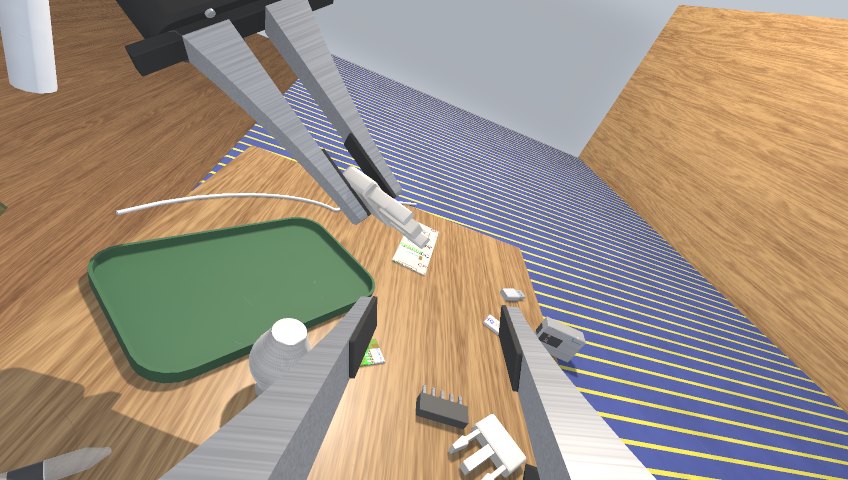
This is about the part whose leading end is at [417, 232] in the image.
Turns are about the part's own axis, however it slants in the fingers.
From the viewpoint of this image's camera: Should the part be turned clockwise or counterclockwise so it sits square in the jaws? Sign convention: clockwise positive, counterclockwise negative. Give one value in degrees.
18

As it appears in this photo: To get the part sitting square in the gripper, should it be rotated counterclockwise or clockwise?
Clockwise

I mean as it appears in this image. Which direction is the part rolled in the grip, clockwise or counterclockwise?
Counterclockwise
